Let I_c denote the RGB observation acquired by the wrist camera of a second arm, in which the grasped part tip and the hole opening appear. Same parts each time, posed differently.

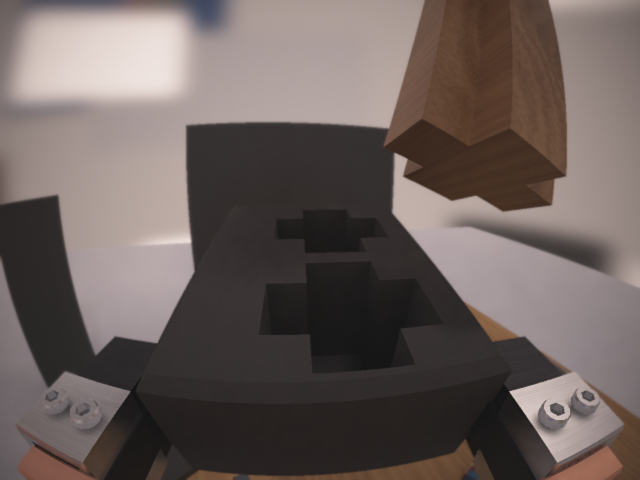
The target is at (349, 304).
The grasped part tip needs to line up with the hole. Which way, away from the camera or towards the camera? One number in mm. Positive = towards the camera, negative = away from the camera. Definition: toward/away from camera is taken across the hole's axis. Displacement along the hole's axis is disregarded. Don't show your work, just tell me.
+7.9
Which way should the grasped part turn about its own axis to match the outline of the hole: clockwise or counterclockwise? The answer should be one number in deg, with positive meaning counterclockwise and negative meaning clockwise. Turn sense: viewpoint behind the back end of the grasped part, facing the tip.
-3
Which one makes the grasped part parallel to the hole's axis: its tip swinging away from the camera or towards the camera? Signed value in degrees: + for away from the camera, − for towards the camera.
+34
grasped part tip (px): (473, 174)

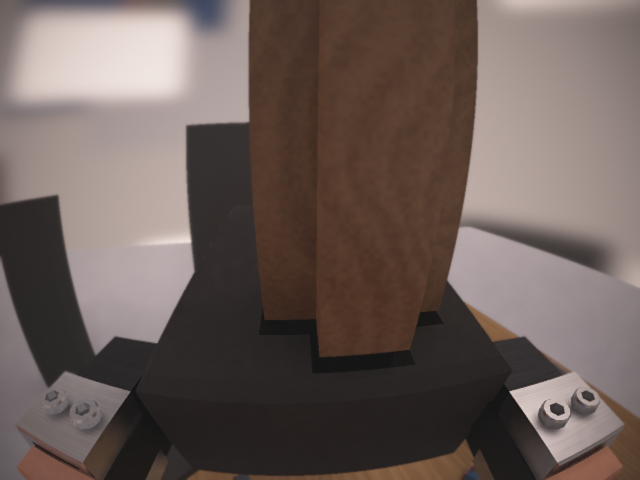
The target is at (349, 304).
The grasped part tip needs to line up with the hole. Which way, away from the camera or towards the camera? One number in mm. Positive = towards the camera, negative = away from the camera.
0.0
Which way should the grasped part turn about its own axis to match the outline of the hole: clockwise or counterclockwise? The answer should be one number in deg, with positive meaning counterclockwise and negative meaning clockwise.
0
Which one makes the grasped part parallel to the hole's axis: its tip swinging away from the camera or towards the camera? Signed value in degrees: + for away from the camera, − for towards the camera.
0
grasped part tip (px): (350, 294)

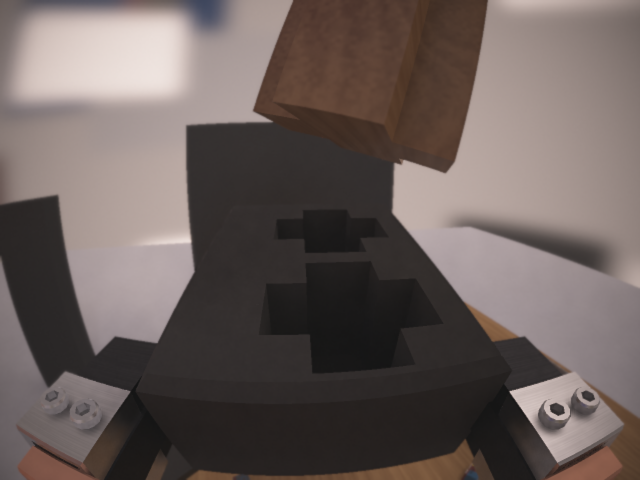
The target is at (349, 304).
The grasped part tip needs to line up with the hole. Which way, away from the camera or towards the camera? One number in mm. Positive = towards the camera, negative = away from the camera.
+1.9
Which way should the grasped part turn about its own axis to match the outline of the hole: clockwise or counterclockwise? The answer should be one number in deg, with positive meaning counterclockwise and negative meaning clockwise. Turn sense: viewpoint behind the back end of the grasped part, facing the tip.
+26
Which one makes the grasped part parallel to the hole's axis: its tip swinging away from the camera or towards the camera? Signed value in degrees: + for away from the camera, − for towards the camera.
+14
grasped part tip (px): (354, 140)

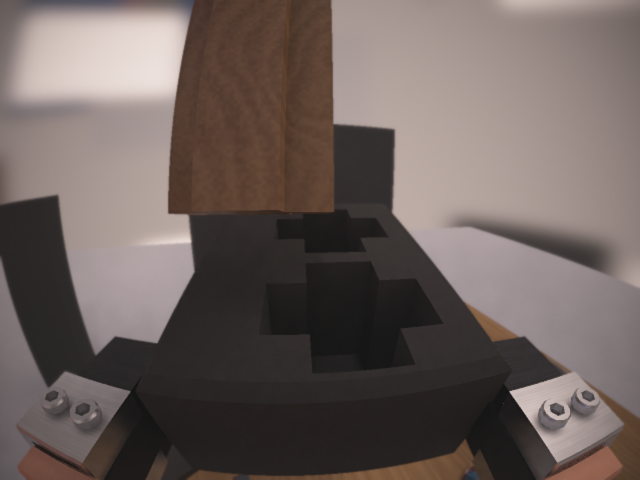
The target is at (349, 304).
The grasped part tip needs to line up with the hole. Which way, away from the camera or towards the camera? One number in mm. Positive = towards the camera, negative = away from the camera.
+10.0
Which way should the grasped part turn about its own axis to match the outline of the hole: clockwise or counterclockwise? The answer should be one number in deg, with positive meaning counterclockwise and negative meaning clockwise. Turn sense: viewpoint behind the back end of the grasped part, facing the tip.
+2
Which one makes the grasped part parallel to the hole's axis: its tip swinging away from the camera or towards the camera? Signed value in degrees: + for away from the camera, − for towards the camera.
+21
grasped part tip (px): (253, 213)

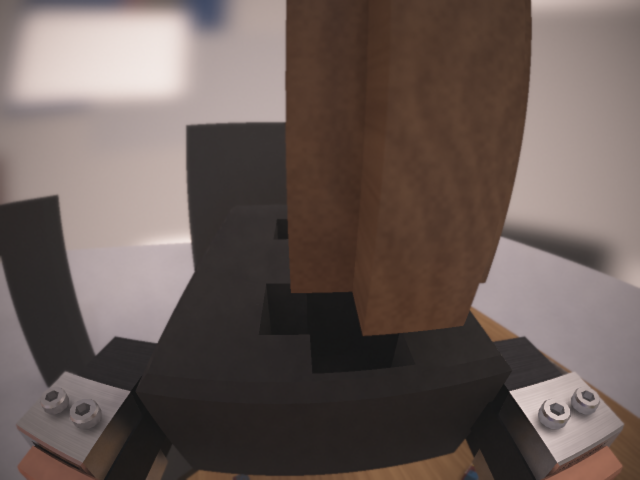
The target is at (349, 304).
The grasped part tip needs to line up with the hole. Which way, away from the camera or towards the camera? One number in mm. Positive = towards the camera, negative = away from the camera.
-2.7
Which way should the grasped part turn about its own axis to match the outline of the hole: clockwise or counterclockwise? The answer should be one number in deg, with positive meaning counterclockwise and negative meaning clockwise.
+1
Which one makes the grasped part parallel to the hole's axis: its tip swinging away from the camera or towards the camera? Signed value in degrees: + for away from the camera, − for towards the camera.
-3
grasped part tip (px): (387, 264)

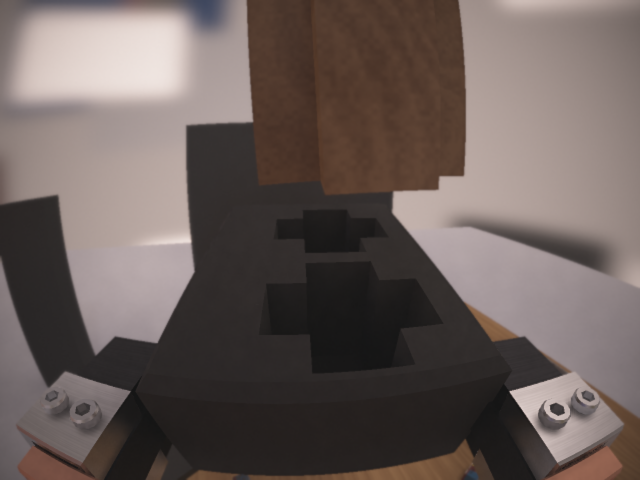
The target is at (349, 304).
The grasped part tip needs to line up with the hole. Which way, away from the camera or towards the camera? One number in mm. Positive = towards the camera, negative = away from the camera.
+2.1
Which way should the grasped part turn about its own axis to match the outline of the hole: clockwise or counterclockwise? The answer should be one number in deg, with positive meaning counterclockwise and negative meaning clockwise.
+1
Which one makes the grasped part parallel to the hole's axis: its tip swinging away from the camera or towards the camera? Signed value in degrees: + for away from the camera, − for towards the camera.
+2
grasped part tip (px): (359, 170)

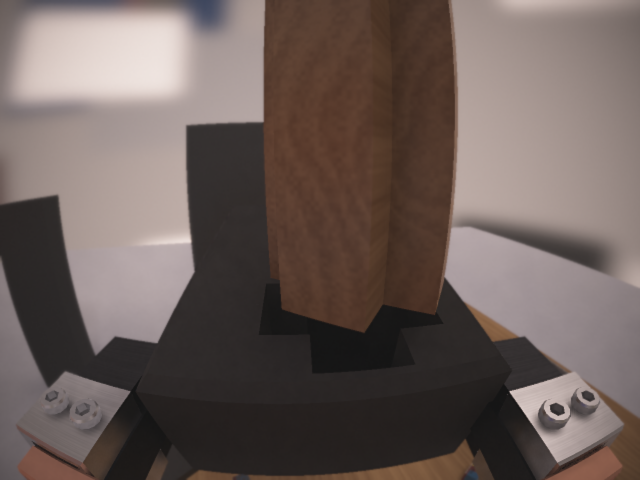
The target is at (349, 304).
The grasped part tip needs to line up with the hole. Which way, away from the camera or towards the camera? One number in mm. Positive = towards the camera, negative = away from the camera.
+1.5
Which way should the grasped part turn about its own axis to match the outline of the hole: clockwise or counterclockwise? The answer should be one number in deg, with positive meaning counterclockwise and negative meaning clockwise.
+32
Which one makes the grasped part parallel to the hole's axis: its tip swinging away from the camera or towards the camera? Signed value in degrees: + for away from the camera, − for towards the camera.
+7
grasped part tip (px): (358, 280)

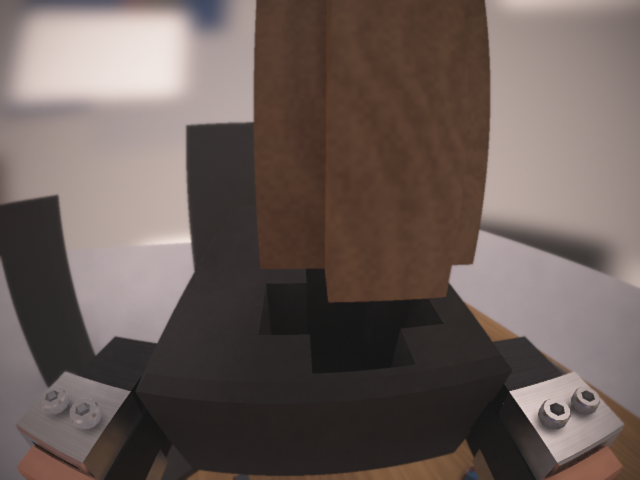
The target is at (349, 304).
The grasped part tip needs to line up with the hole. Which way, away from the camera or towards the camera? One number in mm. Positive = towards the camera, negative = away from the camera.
-3.8
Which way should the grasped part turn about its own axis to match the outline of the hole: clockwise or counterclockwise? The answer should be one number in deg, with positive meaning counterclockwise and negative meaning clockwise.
+2
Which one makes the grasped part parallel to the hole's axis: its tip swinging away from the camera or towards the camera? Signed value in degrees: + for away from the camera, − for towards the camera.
+6
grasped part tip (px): (366, 249)
